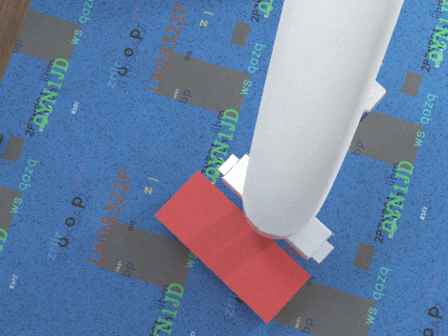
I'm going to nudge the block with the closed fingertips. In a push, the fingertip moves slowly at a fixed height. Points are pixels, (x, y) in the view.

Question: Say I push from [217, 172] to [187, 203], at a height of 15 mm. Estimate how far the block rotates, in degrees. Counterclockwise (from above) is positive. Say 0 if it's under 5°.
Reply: 20
